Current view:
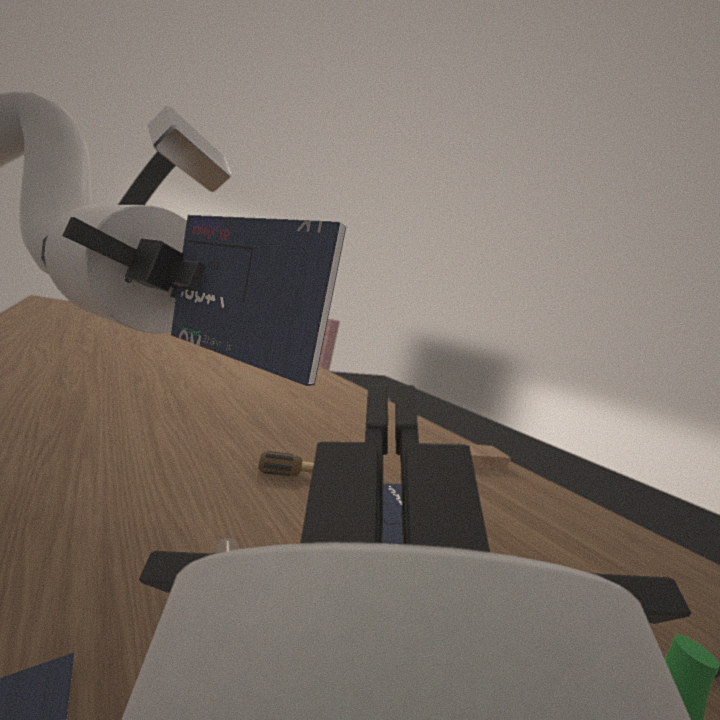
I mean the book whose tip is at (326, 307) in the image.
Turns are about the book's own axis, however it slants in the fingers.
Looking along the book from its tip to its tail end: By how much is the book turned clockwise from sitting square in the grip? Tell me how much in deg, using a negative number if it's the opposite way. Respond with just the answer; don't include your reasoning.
-15

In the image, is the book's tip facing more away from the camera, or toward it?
Toward
